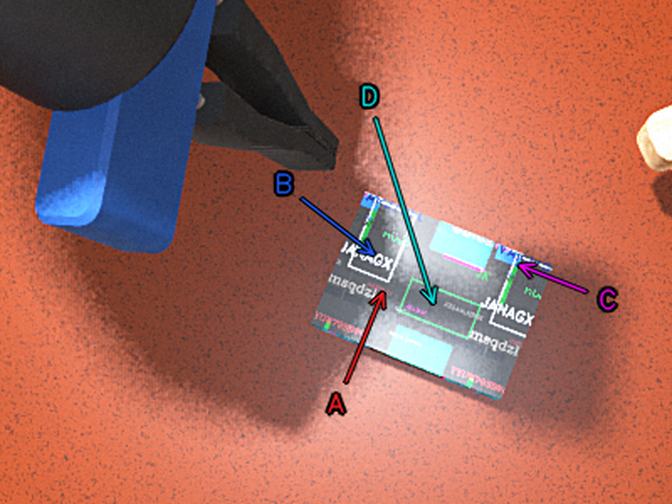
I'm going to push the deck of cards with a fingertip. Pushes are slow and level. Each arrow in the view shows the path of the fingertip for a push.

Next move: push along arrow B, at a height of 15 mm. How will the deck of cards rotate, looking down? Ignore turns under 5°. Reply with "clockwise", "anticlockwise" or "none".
none

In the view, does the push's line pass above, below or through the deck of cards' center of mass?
Through it

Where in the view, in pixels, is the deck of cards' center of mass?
(432, 297)

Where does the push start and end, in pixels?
From (302, 198) to (373, 253)
